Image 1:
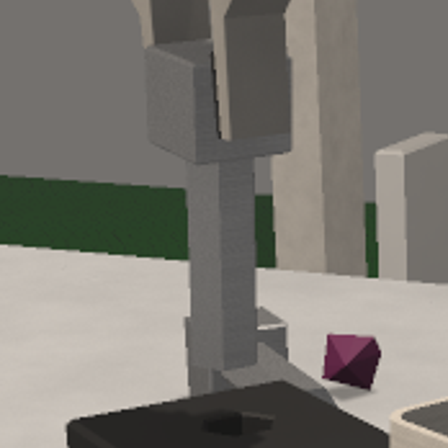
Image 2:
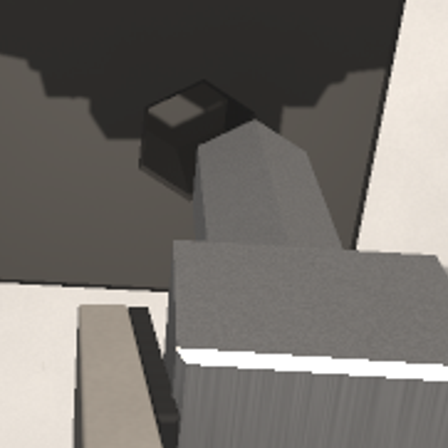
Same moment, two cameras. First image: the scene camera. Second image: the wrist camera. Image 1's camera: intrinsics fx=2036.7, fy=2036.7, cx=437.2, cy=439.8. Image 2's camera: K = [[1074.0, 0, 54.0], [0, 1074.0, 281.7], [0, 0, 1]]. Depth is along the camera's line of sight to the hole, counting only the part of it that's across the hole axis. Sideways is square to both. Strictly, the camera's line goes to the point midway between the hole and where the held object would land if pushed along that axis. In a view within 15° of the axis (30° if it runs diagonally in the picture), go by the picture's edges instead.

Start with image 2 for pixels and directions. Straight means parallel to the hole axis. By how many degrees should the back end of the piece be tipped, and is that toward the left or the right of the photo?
4°, toward the right.

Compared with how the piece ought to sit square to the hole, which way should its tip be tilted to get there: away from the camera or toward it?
Toward it

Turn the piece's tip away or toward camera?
toward

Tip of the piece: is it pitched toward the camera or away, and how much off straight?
Away, 2°

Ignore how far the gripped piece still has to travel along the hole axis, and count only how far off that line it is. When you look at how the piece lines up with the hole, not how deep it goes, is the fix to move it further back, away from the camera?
No

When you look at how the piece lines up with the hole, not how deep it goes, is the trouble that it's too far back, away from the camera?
Yes

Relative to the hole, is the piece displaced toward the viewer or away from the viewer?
Away from the viewer

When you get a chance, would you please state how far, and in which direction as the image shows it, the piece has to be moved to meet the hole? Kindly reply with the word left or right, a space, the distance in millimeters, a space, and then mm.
left 6.1 mm
